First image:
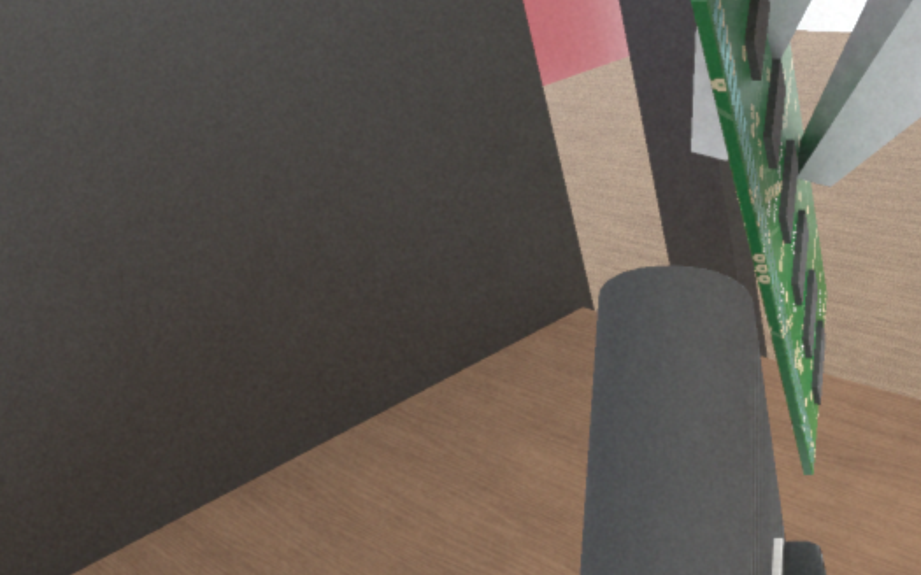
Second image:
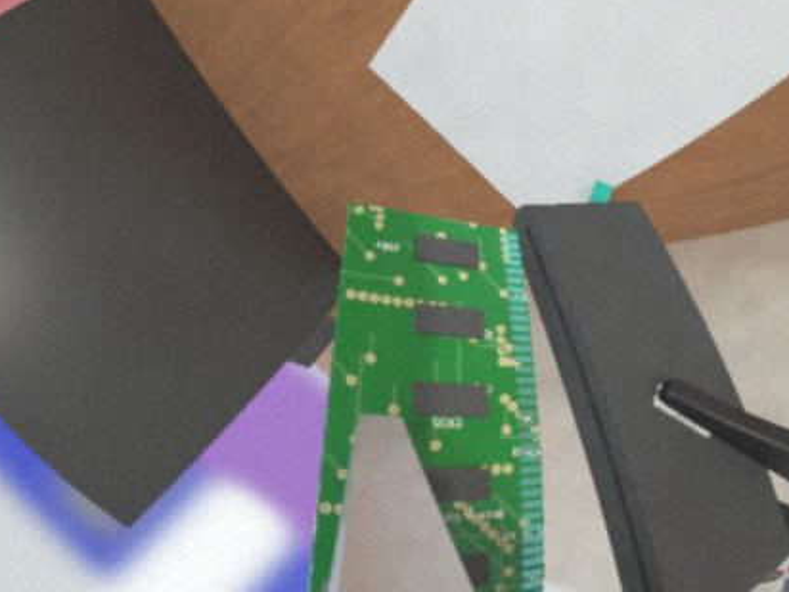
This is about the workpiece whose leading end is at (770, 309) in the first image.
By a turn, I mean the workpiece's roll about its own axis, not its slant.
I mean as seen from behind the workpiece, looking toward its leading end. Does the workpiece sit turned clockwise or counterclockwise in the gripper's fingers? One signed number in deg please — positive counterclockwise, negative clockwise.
-26
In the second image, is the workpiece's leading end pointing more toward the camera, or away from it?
Away
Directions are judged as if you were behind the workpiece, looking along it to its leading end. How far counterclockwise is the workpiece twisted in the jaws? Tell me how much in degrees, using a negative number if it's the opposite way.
-26
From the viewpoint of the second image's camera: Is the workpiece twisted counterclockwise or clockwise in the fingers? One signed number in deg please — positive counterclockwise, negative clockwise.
-26
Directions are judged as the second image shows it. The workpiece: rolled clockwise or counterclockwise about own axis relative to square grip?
Clockwise
